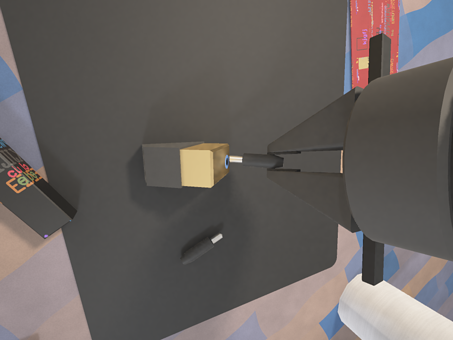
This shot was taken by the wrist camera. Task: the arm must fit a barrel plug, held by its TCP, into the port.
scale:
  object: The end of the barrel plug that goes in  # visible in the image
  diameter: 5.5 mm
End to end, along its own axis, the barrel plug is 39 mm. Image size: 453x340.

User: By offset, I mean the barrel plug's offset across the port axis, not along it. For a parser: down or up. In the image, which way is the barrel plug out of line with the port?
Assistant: up

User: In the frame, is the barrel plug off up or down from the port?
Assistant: up

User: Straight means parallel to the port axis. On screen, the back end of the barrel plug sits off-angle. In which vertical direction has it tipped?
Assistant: Down

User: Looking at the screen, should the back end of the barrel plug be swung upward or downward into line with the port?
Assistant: upward
